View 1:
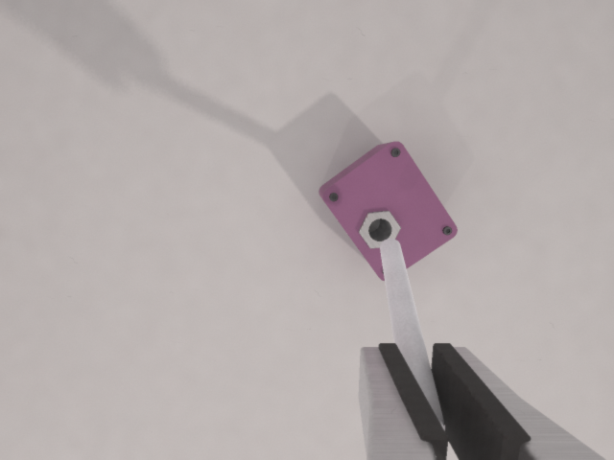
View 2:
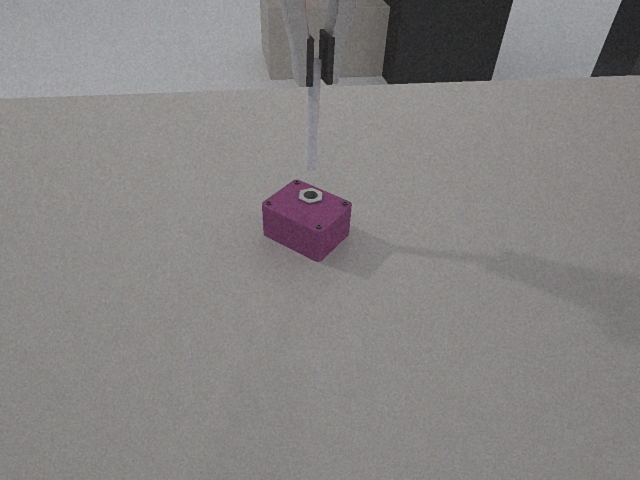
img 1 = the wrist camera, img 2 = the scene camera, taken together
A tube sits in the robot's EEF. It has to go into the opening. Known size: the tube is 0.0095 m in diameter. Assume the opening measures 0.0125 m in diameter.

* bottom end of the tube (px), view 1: [390, 247]
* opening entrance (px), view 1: [380, 230]
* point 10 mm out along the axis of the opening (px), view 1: [385, 234]
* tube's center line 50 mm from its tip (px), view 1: [405, 324]
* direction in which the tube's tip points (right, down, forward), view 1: [0.13, -0.49, 0.86]
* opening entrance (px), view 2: [310, 194]
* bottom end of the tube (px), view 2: [310, 169]
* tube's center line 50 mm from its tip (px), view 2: [313, 107]
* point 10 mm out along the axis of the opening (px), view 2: [310, 185]
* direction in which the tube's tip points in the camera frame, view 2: [-0.06, 0.94, 0.34]
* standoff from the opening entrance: 22.7 mm
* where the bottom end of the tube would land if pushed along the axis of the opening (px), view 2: [310, 192]
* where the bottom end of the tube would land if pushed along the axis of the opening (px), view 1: [378, 236]
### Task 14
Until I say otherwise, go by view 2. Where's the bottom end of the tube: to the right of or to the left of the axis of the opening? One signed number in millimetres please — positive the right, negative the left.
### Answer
-0.6
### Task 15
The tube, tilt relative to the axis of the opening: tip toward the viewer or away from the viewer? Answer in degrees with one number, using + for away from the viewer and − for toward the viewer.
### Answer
-20
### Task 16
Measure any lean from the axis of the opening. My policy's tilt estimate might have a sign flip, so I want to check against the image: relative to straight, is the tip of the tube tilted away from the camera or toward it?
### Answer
The tip is tilted toward the camera.
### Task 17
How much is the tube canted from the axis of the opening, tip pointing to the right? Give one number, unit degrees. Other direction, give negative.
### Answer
-1
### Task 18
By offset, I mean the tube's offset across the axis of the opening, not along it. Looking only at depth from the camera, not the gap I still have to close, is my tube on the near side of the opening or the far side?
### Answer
It's on the far side.
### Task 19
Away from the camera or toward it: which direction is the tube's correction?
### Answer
Toward the camera.
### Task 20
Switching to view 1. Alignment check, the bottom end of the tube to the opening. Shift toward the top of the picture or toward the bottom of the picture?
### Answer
up
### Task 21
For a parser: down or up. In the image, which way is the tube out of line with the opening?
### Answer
down
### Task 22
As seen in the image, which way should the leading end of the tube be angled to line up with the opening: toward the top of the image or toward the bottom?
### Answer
bottom
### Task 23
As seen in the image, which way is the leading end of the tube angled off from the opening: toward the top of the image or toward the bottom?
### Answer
top
